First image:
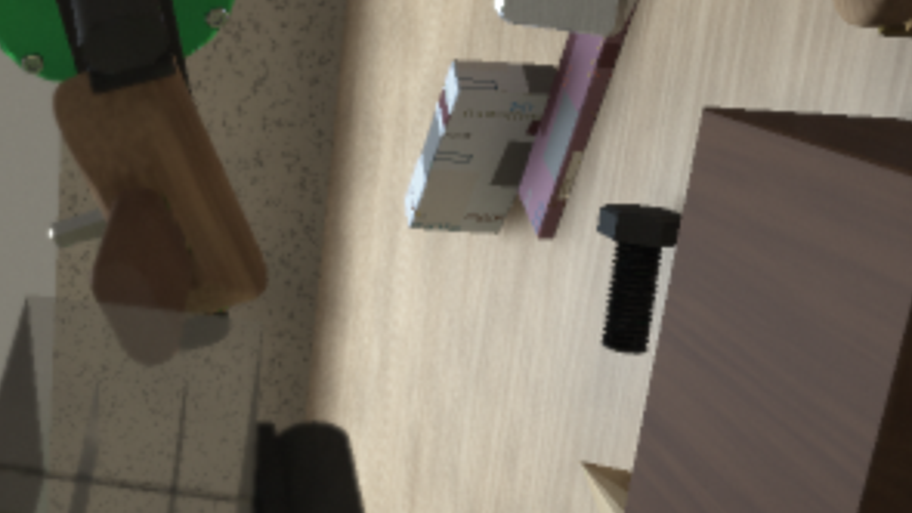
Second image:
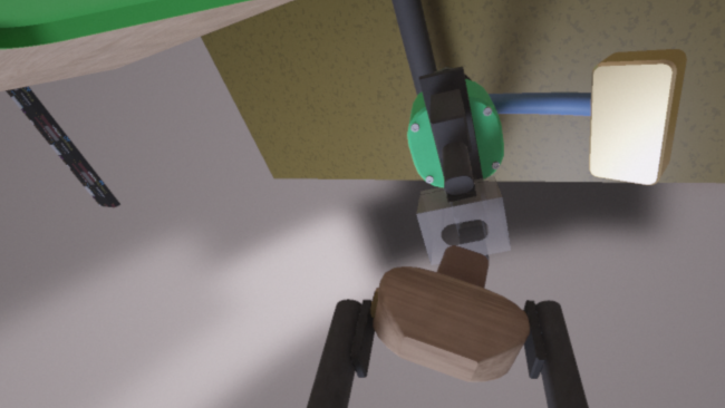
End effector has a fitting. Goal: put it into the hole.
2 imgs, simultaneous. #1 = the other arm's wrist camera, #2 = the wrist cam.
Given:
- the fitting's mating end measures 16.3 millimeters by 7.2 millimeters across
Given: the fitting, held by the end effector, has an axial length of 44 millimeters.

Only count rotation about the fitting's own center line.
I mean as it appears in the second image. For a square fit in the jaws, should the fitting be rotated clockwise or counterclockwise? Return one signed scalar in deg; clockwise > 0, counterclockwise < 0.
-13.9
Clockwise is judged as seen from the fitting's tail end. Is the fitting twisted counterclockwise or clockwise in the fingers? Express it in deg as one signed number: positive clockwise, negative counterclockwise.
13.9
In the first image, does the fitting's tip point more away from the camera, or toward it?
toward
